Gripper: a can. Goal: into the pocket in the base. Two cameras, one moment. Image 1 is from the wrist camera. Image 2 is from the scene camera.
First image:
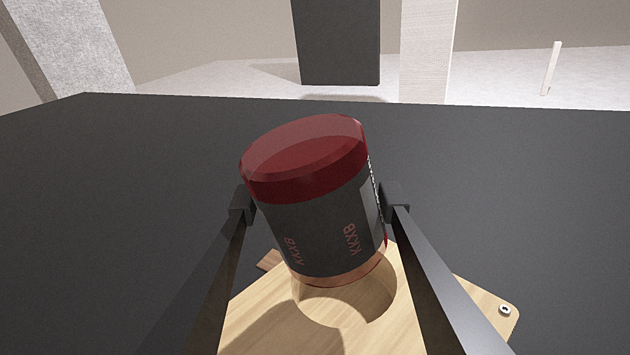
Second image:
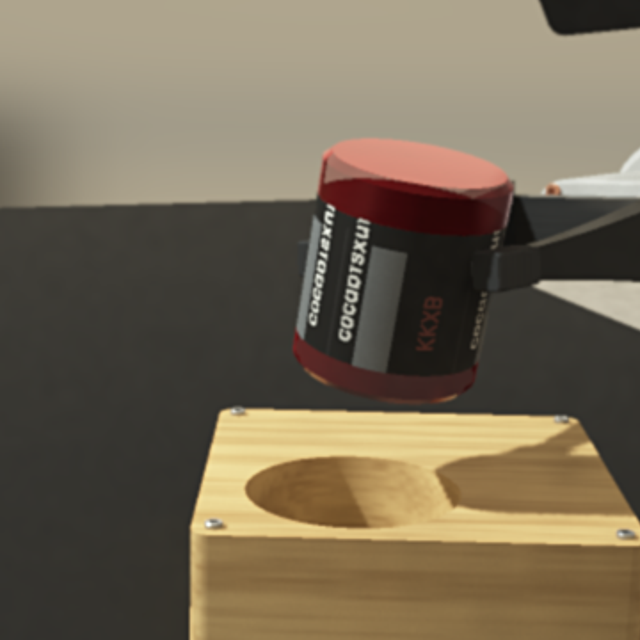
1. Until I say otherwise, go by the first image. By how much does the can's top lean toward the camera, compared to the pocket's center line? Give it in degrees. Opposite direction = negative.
0
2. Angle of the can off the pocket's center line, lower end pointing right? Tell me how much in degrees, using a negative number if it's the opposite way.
10
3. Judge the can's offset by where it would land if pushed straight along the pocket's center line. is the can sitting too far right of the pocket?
no
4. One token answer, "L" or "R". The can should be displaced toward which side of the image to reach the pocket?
R
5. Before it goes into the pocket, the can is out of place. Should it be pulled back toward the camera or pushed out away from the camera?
Pushed out
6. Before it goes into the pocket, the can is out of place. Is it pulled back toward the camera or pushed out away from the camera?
Pulled back
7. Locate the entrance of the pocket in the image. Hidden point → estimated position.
(342, 277)
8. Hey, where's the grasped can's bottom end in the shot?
(335, 246)
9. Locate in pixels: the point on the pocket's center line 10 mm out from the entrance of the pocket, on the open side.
(341, 265)
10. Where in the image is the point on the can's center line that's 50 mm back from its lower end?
(302, 153)
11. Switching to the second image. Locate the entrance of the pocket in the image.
(352, 489)
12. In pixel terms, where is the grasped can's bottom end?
(382, 368)
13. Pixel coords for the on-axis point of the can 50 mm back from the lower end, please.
(415, 185)
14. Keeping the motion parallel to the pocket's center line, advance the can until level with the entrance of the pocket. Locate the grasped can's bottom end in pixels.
(378, 484)
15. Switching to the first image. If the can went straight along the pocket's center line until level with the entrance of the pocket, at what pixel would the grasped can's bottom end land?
(340, 290)
